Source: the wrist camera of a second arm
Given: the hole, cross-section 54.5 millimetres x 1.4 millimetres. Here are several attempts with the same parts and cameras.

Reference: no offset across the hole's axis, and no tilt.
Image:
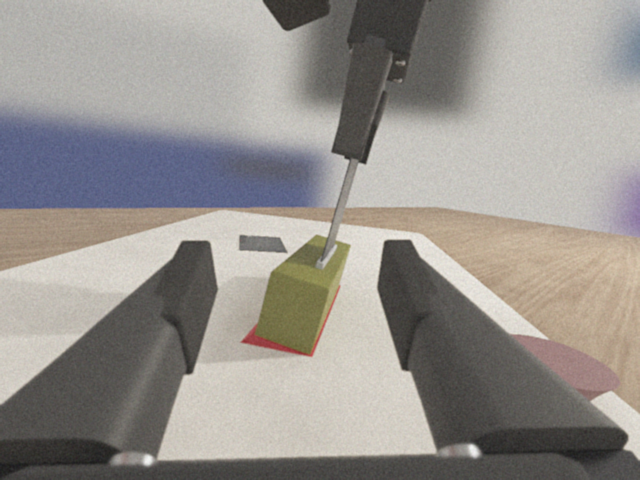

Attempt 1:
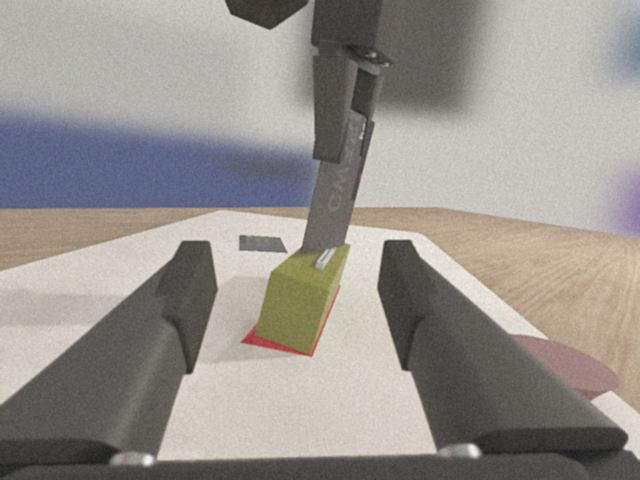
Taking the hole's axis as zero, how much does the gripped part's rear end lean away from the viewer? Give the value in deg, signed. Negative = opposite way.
0
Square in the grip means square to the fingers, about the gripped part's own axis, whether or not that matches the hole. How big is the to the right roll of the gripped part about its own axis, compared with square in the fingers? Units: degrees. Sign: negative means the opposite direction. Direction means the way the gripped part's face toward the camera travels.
-13
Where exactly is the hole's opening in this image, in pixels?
[328, 252]
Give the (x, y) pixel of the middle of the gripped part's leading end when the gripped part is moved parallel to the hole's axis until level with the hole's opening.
[323, 250]
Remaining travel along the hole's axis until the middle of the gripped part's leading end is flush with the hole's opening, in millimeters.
0.8 mm

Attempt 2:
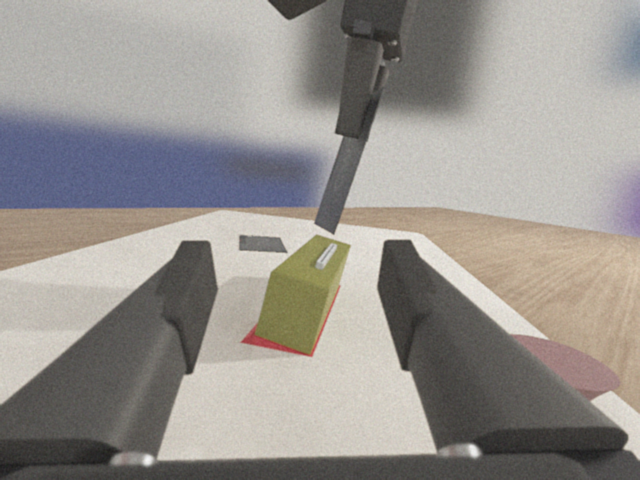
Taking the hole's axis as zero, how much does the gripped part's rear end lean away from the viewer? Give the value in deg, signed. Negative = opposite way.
8
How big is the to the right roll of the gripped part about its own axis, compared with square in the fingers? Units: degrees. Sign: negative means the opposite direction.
25
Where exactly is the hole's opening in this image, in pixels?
[328, 252]
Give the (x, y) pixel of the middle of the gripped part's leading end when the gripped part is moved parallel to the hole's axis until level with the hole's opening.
[317, 248]
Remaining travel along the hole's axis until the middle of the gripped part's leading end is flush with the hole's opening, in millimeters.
13.6 mm
